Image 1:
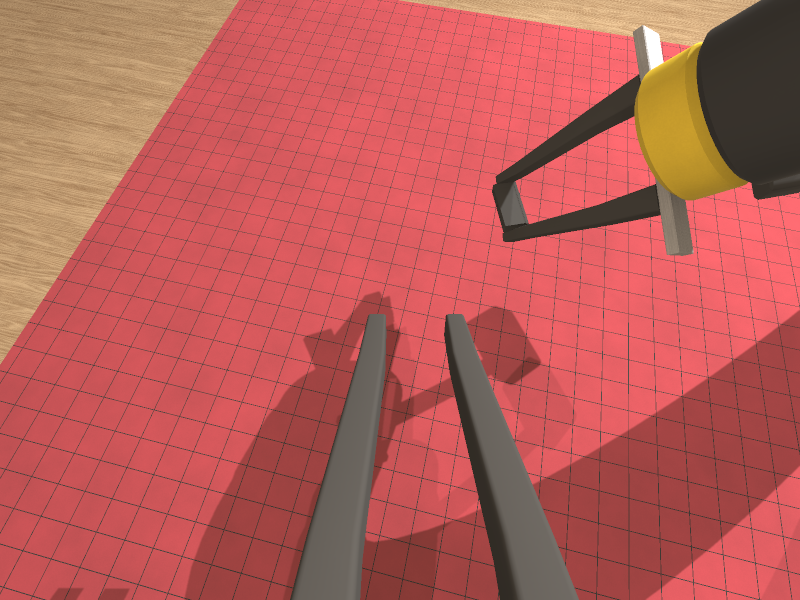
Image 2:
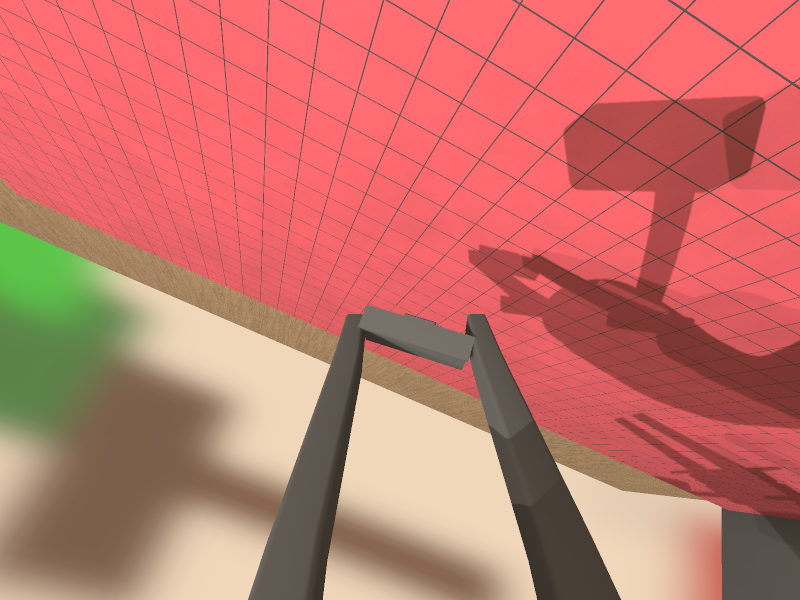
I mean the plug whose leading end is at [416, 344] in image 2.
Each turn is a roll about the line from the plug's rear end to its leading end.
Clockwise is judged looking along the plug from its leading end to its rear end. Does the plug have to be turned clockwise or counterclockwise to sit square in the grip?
Clockwise
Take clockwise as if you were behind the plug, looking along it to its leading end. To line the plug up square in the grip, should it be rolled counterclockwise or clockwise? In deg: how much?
Counterclockwise, 18.8°
